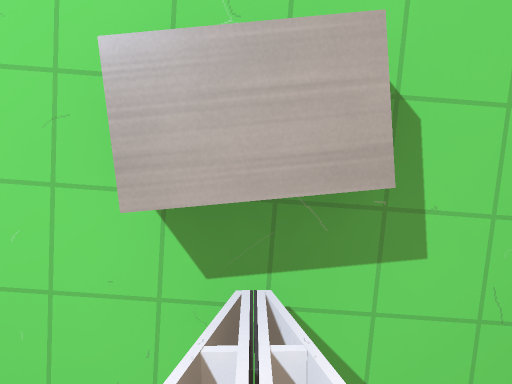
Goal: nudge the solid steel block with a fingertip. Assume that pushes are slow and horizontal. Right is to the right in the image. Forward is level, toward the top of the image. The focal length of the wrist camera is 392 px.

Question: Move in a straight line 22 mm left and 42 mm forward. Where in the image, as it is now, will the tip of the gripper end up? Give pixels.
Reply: (162, 151)

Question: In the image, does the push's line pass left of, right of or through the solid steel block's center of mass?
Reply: Left of it

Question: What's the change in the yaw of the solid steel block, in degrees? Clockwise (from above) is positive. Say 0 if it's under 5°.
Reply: 30
